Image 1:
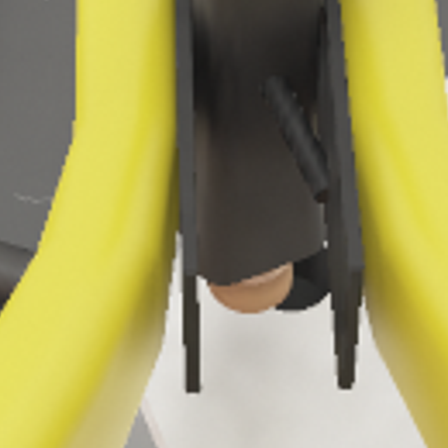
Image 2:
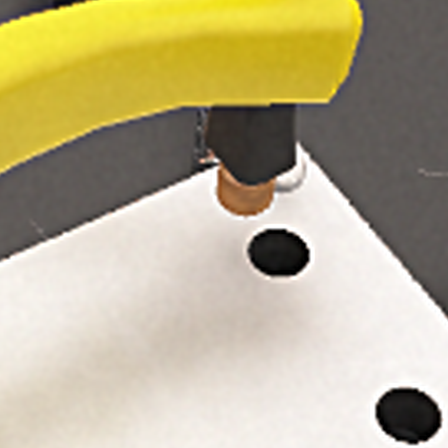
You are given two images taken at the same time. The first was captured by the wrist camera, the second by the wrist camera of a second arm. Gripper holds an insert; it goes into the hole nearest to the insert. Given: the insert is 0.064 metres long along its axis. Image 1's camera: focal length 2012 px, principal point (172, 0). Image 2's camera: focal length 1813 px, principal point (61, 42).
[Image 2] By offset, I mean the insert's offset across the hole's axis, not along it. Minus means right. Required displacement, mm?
-5.0 mm
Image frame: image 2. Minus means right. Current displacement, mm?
5.0 mm
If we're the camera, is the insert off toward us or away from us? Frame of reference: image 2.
away from us
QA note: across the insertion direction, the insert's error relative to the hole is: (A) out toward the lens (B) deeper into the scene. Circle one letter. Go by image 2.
B
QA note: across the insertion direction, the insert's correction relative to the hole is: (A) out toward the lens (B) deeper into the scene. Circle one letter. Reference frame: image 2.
A
